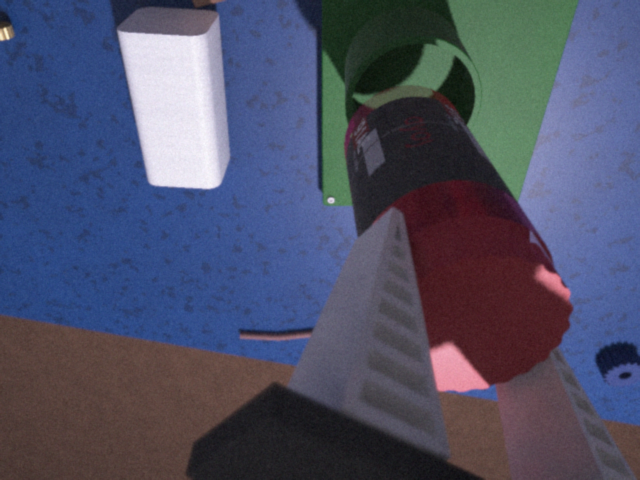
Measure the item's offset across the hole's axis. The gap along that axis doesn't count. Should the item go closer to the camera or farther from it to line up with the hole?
Closer

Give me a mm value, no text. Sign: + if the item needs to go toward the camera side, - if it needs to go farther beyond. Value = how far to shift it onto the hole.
5

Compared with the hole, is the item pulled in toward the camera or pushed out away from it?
Pushed out

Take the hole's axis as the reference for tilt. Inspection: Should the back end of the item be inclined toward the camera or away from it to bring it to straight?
The back end should be inclined 2.3° away from the camera.

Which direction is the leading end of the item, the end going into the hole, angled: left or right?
left

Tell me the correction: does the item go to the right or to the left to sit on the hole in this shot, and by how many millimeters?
To the right, 8 millimeters

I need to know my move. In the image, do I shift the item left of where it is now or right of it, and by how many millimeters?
Right of it, 8 mm

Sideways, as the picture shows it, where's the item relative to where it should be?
Too far left
